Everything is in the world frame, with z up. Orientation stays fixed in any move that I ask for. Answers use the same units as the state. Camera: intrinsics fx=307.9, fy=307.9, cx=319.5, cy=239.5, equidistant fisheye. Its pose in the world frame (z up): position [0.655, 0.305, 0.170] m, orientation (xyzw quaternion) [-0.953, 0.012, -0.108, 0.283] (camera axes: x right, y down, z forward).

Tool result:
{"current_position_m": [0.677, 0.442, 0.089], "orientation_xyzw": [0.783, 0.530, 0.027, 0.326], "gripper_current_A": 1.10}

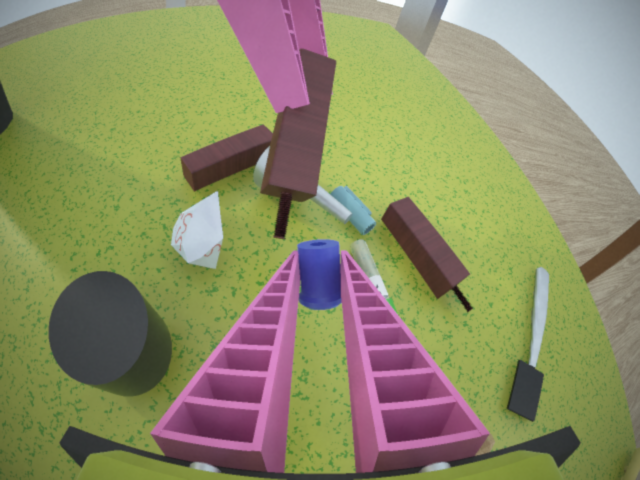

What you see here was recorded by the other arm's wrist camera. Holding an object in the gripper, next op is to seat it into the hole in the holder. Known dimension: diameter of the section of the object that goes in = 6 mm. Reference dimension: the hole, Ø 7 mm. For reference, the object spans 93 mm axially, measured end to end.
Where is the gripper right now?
[0.677, 0.442, 0.089]

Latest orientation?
[0.783, 0.530, 0.027, 0.326]

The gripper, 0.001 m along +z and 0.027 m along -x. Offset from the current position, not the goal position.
[-0.027, 0.000, 0.001]
